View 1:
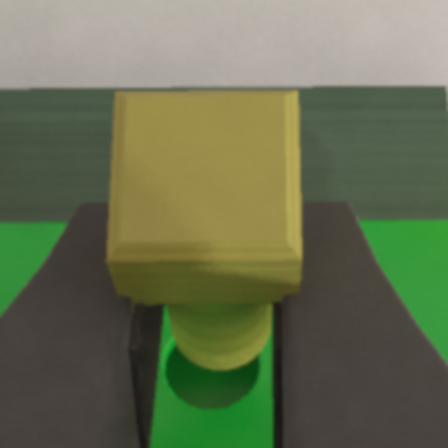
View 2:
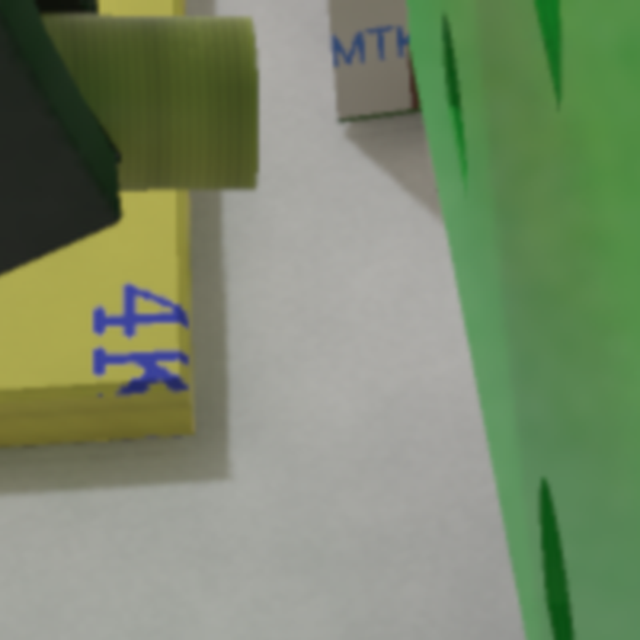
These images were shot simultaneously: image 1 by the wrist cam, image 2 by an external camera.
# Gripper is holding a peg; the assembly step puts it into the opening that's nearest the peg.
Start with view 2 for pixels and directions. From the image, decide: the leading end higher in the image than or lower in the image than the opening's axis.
higher
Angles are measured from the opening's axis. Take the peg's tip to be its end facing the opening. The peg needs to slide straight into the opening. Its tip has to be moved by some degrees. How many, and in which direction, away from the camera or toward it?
4 degrees, toward the camera.
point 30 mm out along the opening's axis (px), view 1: [193, 214]
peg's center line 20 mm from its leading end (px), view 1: [212, 239]
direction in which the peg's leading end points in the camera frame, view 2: [0.98, -0.03, 0.21]
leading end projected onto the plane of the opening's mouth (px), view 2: [450, 85]
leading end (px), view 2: [251, 105]
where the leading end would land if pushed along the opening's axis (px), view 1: [225, 366]
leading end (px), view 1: [221, 321]
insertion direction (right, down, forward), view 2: [0.98, -0.12, 0.13]
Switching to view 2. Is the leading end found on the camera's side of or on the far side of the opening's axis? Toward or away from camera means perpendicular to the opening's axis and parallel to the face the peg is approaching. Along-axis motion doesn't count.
far side
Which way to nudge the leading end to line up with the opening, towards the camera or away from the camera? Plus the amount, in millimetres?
1 mm towards
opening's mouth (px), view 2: [454, 107]
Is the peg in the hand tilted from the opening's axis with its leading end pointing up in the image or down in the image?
down
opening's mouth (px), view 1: [211, 363]
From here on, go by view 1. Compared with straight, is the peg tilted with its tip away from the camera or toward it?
It's tilted with its tip away from the camera.
